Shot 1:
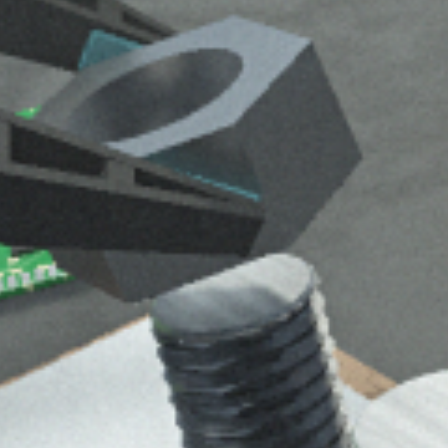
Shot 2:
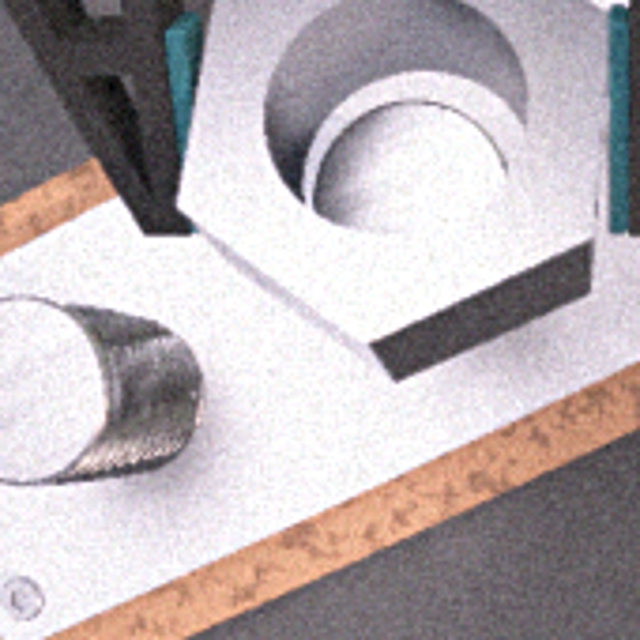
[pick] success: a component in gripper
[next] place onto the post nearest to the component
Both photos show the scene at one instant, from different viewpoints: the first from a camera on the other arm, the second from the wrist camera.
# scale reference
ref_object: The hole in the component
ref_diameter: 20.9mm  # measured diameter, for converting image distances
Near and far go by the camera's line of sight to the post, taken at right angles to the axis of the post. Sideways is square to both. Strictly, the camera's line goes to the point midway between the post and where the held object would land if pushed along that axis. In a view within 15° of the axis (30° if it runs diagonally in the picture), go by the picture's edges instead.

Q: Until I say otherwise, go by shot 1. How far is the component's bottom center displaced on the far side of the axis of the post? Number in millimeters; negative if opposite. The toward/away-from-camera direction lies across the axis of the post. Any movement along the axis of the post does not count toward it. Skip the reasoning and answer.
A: 2
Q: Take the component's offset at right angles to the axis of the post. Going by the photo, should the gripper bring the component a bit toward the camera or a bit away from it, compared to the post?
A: A bit toward the camera, 2 mm.
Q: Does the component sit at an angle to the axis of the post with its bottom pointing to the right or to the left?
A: Right
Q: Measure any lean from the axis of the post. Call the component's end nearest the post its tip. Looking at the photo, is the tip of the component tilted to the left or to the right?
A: To the right.
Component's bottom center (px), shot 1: (213,214)
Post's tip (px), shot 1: (232,290)
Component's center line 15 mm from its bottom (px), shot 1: (162,109)
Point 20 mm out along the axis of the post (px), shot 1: (195,144)
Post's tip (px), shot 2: (410,196)
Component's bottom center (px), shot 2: (418,179)
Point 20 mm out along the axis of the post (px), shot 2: (376,160)
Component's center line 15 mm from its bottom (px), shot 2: (397,117)
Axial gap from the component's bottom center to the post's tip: 10 mm
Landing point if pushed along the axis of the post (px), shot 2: (432,195)
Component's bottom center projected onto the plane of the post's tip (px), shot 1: (230,282)
